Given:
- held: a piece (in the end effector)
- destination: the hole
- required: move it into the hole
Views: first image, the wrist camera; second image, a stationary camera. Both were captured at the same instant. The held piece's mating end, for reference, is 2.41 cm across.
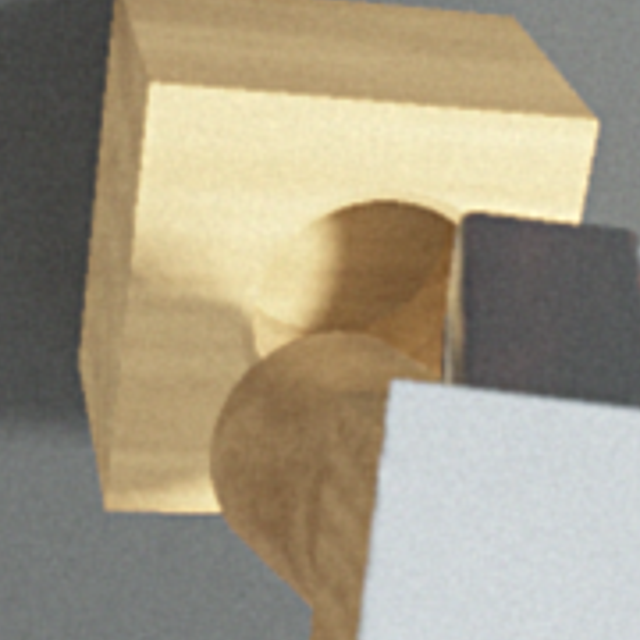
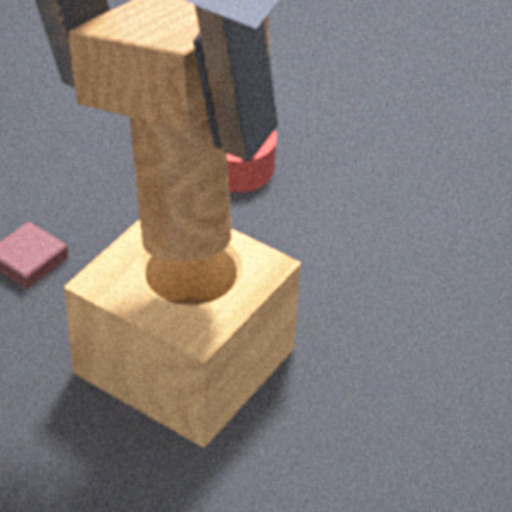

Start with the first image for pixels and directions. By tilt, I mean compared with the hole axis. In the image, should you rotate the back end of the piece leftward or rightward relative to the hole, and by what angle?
Leftward, 14°
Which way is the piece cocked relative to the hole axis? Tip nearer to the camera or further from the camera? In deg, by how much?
Further, 6°
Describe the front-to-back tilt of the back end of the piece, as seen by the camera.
Leaning toward the camera
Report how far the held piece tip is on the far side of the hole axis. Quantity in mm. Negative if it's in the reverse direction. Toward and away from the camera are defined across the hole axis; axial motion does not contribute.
0
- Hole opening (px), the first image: (379, 320)
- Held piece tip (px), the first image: (326, 450)
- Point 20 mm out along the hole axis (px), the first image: (418, 405)
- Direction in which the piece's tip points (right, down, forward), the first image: [-0.43, -0.25, 0.87]
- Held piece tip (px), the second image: (186, 239)
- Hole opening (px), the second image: (191, 268)
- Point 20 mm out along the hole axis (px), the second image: (190, 215)
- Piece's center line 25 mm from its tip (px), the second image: (179, 154)
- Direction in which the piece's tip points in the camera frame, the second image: [0.07, 0.87, 0.49]
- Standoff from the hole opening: 21 mm
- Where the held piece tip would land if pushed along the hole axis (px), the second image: (187, 293)
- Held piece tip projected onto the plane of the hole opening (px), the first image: (293, 359)
